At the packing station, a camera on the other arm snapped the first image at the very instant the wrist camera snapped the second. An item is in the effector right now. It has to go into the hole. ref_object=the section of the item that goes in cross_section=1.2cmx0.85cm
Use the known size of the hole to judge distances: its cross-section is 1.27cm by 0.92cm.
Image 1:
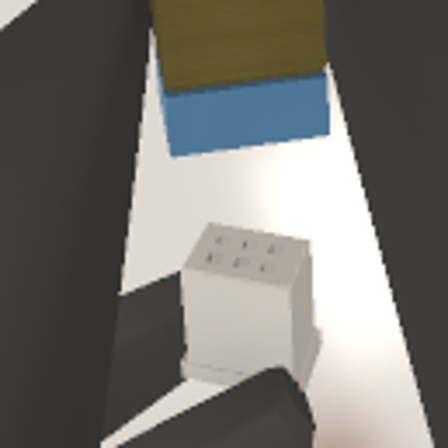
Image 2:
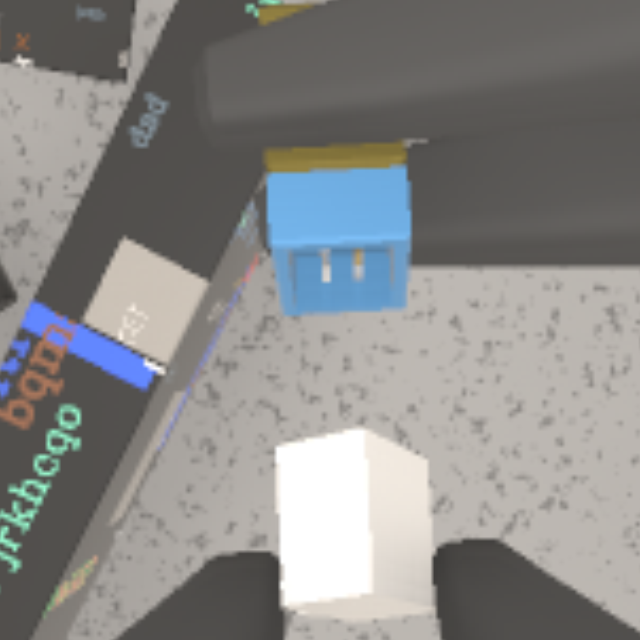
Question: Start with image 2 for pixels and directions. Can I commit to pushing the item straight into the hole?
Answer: Not yet. Twist the item 28 degrees clockwise, as seen from its tail end. Then guide it straight in.
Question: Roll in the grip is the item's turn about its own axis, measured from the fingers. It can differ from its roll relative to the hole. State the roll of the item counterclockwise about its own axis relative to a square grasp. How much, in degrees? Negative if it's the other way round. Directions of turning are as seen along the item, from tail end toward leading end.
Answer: 28
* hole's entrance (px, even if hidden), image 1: (240, 117)
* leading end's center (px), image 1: (246, 253)
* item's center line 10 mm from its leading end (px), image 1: (251, 329)
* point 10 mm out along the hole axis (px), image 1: (245, 201)
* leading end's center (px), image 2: (353, 450)
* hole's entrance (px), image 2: (342, 280)
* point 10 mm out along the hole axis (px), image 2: (348, 383)
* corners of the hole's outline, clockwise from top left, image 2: (287, 251), (394, 245), (392, 305), (296, 310)
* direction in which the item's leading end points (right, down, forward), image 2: [-0.06, -0.97, 0.22]
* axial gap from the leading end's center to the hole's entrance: 16.4 mm
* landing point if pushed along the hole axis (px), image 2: (344, 278)
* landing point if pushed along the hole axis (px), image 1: (237, 118)
